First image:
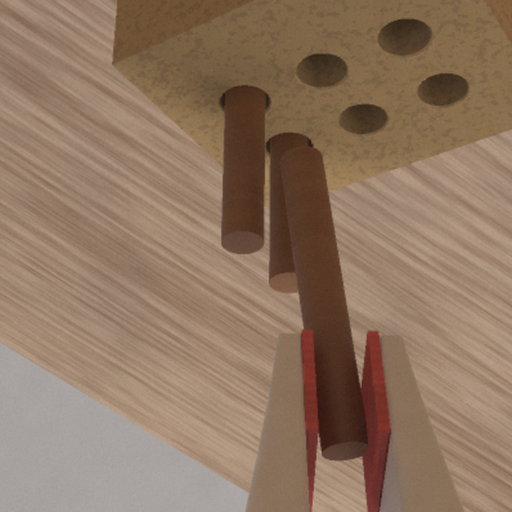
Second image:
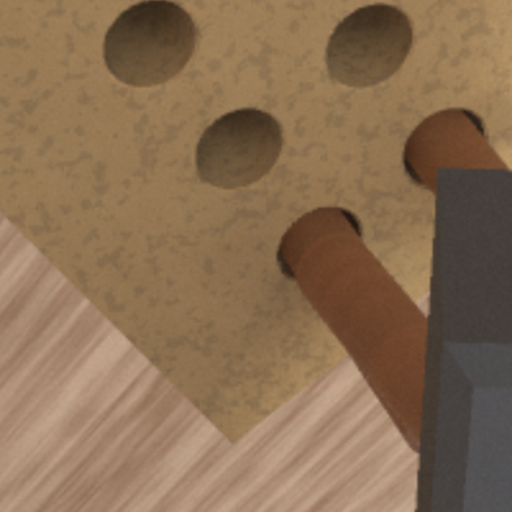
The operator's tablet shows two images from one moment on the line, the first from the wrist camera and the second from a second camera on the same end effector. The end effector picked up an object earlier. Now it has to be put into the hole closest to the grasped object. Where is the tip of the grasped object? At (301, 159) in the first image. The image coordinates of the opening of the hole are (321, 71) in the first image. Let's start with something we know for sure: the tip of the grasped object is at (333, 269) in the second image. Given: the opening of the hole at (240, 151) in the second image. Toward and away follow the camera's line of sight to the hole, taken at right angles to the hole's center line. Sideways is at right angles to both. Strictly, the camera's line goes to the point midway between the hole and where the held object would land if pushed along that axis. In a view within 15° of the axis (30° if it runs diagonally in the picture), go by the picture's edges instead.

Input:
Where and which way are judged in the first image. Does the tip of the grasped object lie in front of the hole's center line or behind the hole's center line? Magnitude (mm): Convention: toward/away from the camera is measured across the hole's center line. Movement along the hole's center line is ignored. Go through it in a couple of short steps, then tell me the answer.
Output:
The first image: tip at (301, 159), hole at (321, 71)
The second image: tip at (333, 269), hole at (240, 151)
Let g be the gap along the axis, d the offset away from the first image's camera, and s the offset to the right in the first image
s ≈ -2.6 mm
In the first image it looks 10.2 mm out along the axis: 0.76 g + 0.65 d + 0.01 s = 10.2
In the second image it looks 0.7 mm across the axis (right is positive): 0.91 d + 0.41 s = 0.7
Solving: g = 11.8 mm, d = 1.9 mm
So: 1.9 mm behind
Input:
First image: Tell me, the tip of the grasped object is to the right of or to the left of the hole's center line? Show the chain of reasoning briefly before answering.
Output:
Tip at (301, 159), hole at (321, 71)
Gap along the axis ≈ 11.7 mm
Pushed straight in, it lands at (300, 83)
Its miss has a component of 21.1 px to the left
Scale that way ≈ 8.04 px/mm
Offset = 21.1 / 8.04 = 2.6 mm
So: Left
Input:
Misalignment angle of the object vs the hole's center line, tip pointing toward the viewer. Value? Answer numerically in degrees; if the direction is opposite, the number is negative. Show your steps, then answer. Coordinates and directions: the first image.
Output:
If it were straight, the object would be seen about 54° from end-on
It's seen about 54° from end-on
Its rear end leans 54 - 54 = 0°
So: 0
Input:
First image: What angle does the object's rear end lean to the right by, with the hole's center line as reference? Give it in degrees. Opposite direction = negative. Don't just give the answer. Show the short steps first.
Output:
Tip at (301, 159)
30 mm back along its center line: (335, 382)
If it were straight, that would be at (302, 384)
The difference has a component of 32.5 px to the right
At about 9.14 px/mm, that's 32.5 / 9.14 = 3.6 mm
Its rear end leans asin(3.6 / 30) = 7° that way, so its tip points to the left
So: 7
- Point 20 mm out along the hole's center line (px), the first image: (323, 207)
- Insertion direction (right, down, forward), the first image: [0.02, -0.90, 0.43]
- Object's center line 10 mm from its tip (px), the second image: (392, 342)
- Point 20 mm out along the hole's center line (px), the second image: (352, 317)
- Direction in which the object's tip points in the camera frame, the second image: [-0.36, -0.52, 0.77]
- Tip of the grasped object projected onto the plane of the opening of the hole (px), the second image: (269, 175)
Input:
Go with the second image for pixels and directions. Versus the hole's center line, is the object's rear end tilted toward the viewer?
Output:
Yes
